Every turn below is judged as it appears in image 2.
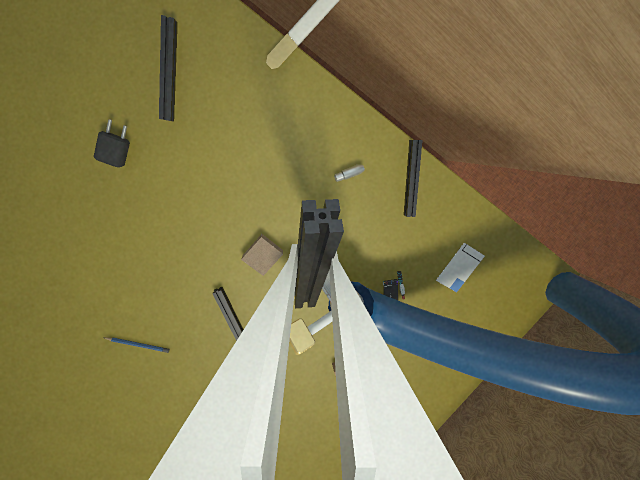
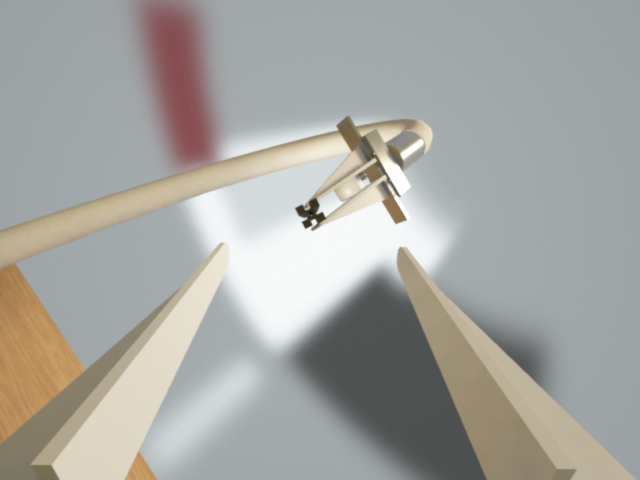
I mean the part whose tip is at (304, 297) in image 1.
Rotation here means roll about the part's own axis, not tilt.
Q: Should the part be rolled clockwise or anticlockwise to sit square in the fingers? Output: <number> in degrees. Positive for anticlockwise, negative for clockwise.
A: 7
